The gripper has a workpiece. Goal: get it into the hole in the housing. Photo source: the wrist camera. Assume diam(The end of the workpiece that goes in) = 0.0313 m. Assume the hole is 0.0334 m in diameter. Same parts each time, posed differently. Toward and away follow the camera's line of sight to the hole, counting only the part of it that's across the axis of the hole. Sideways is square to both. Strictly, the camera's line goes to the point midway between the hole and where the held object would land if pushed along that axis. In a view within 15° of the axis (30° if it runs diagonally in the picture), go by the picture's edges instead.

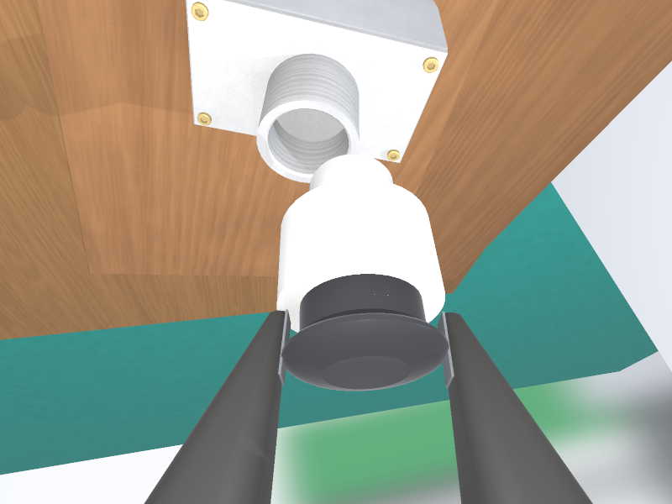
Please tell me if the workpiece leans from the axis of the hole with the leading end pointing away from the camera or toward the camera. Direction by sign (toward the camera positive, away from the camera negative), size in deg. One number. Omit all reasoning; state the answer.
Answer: 0
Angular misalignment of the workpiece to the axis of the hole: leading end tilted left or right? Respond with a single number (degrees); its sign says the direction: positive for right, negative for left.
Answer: -4
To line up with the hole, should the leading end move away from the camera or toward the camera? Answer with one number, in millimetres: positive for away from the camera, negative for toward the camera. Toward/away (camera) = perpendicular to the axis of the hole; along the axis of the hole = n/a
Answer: 1.5
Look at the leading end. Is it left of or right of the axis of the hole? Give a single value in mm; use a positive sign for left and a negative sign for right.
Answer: -17.7

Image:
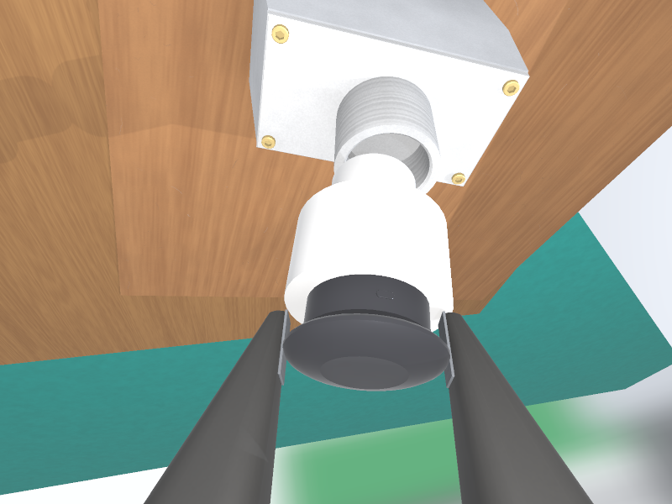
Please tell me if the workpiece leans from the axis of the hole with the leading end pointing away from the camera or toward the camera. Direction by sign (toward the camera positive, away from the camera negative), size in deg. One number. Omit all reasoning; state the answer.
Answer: 2
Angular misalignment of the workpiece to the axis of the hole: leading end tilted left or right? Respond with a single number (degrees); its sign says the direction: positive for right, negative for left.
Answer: 4
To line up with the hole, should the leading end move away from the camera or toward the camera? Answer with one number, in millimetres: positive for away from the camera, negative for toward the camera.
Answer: 2.8
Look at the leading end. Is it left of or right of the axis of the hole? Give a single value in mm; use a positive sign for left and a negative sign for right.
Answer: 5.5

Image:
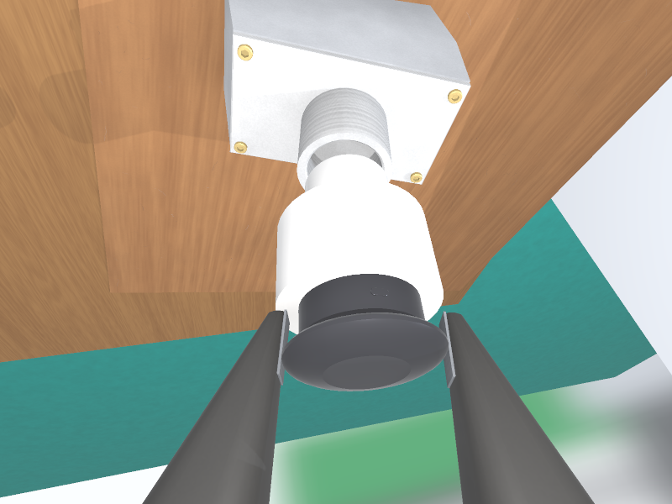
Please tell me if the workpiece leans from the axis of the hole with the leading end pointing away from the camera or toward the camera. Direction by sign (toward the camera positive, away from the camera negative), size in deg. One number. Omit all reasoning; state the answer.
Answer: 1
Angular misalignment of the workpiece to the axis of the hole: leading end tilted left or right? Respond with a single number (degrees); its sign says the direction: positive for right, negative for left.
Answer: -4
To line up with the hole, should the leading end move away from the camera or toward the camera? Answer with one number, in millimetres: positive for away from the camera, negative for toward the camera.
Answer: 15.7
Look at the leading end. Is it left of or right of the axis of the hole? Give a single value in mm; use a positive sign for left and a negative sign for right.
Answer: -0.6

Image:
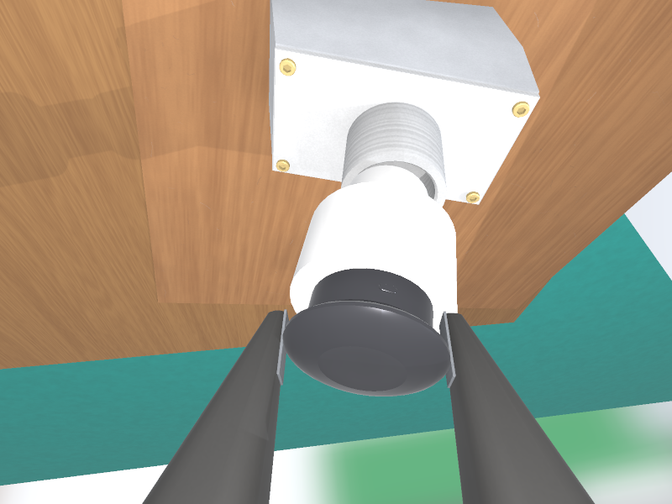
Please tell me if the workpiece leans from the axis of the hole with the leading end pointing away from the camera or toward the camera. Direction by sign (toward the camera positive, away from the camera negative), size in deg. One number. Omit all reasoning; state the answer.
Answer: -5
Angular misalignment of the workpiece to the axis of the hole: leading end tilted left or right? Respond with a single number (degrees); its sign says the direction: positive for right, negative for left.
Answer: 5
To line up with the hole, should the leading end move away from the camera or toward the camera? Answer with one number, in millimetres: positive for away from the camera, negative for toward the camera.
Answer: 4.2
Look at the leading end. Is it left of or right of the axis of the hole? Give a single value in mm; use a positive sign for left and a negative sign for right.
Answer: 2.1

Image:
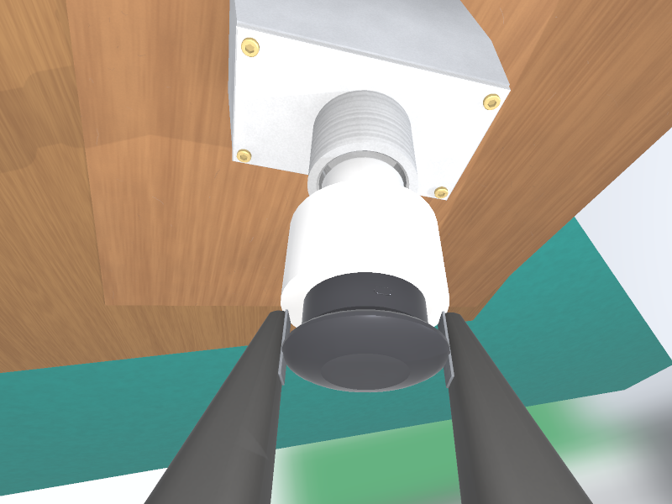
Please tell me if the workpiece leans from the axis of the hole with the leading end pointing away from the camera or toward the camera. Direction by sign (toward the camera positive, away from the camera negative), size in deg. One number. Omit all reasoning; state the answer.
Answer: 0
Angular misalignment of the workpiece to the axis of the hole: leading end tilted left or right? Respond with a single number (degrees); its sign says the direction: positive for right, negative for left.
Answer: 0
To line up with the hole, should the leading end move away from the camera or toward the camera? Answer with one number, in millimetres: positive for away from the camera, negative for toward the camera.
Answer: 0.0
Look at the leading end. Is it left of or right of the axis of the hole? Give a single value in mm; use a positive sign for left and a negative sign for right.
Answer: 0.0

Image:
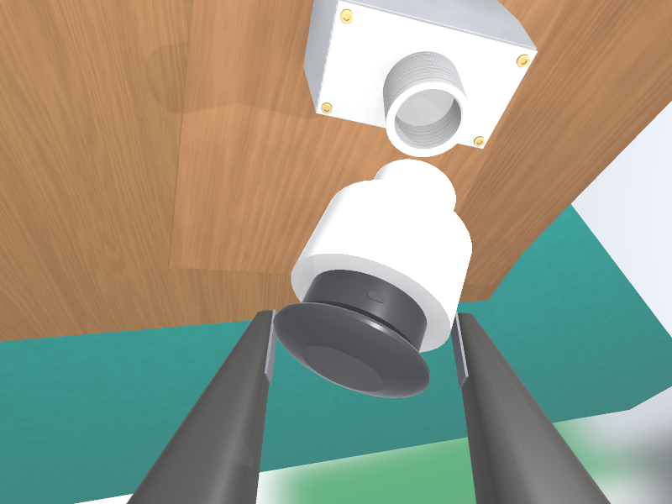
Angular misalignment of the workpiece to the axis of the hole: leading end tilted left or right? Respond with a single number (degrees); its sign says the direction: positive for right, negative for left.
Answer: 21
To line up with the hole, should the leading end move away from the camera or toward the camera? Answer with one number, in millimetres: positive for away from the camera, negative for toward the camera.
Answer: 17.2
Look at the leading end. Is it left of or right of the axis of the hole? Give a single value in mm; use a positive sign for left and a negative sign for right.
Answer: 10.5

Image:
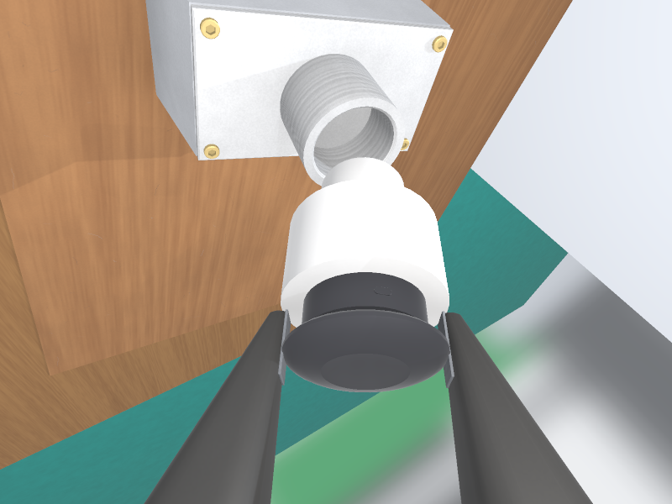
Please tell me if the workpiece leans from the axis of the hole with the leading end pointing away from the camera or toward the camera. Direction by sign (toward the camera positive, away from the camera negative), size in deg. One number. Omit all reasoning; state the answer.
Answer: -10
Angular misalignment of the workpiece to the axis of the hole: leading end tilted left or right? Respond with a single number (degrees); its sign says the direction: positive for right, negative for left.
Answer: 19
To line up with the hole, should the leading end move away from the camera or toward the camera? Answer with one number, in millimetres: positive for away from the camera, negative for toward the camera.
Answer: -6.0
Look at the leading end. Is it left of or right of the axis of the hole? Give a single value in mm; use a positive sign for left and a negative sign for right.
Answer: 5.6

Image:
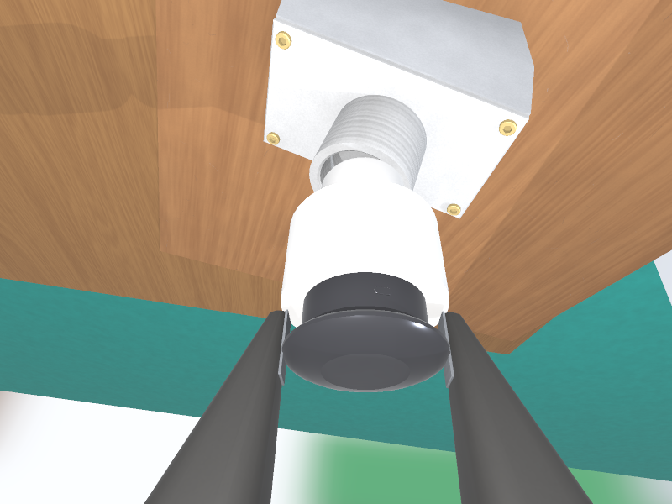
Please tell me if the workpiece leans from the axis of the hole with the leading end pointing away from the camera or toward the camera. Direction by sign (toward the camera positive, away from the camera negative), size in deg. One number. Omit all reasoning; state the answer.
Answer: -5
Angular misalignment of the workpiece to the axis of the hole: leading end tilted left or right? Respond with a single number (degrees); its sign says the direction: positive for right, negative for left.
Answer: -16
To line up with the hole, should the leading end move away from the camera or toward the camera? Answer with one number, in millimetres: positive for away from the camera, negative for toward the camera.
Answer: 6.0
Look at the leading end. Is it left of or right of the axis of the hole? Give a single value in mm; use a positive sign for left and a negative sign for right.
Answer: -1.6
